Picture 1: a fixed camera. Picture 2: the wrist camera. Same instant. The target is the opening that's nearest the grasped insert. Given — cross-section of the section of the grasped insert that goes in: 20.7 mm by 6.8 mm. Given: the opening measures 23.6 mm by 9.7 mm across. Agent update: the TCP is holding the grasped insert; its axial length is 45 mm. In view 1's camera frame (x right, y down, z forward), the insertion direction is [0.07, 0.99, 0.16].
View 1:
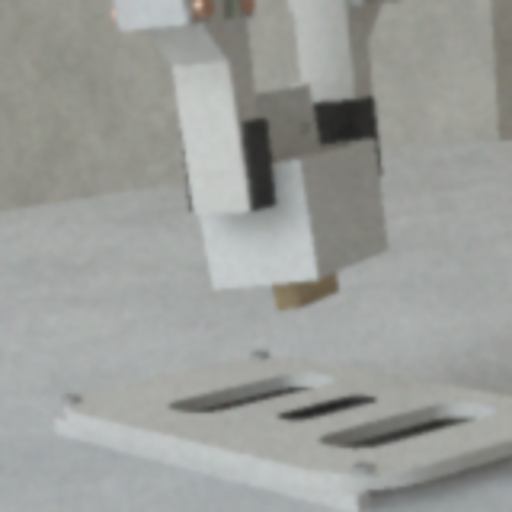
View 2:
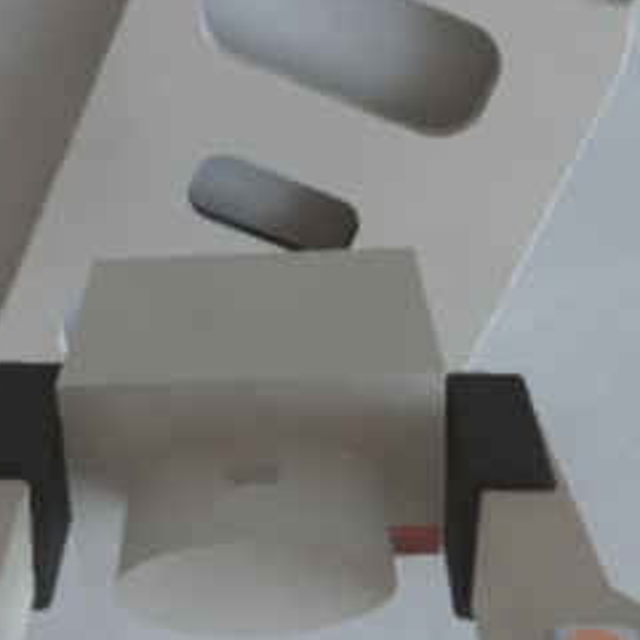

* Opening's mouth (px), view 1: (327, 407)
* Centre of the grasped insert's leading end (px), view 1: (308, 300)
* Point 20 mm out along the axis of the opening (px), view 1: (320, 314)
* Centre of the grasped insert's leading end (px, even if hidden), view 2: (259, 311)
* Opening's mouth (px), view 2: (274, 209)
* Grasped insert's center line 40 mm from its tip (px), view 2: (255, 551)
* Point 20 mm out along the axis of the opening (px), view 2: (274, 274)
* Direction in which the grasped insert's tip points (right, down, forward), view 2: [0.00, -0.37, 0.93]
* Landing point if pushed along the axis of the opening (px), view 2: (260, 234)
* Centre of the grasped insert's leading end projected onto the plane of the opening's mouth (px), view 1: (316, 404)
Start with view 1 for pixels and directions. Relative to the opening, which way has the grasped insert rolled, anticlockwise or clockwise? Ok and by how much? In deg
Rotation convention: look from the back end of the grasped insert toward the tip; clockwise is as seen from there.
Anticlockwise, 26 degrees
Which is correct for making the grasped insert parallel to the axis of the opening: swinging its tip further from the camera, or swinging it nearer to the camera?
Further
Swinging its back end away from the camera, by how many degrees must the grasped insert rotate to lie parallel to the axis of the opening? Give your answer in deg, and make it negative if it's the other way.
-3
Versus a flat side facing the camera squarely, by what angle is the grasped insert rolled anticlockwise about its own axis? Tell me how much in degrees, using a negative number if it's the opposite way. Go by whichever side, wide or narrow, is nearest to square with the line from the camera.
-27
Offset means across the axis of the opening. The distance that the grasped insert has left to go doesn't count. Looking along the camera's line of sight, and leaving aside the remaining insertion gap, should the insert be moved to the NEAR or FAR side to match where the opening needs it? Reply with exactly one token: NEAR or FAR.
NEAR
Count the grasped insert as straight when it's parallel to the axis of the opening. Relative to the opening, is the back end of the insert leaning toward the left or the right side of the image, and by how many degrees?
Toward the left side, 5 degrees
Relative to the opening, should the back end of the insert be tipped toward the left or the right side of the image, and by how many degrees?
Toward the right side, 5 degrees
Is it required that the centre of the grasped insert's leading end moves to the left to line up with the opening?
No
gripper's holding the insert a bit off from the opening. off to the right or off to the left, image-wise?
to the left
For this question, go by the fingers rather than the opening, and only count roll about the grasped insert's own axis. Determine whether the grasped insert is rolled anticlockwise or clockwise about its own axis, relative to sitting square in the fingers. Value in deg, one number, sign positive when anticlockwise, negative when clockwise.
4
